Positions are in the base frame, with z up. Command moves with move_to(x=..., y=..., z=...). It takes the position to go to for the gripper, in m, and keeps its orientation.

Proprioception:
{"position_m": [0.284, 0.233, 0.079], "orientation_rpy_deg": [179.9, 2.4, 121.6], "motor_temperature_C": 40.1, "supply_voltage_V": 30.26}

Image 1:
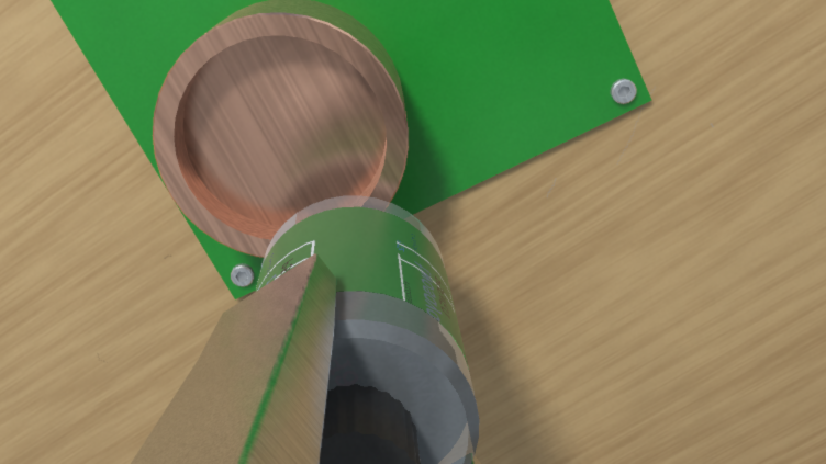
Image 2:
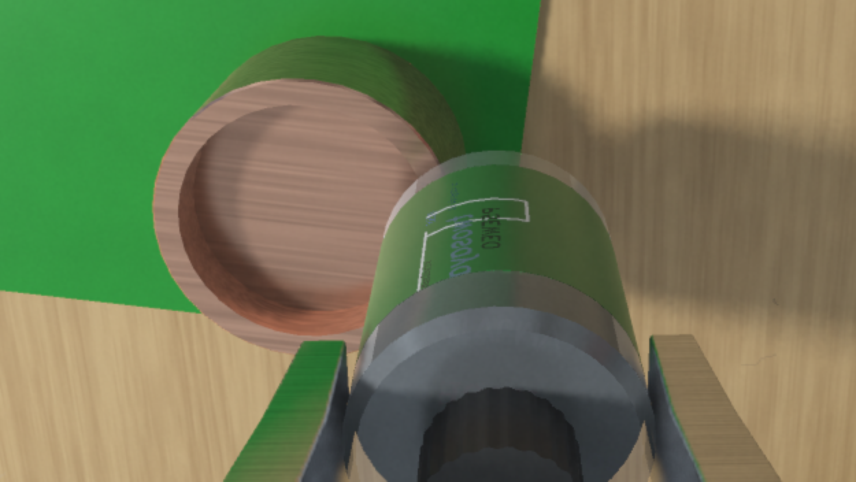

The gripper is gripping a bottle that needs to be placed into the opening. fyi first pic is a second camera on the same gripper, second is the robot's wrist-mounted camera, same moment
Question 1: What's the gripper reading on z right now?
0.079 m

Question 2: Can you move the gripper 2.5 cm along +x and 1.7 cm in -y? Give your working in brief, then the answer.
Now at [0.284, 0.233, 0.079]
Move by [0.025, -0.017, 0.000]
x: 0.284 + 0.025 = 0.309
y: 0.233 - 0.017 = 0.216
z: 0.079 + 0.000 = 0.079
Answer: move_to(x=0.309, y=0.216, z=0.079)
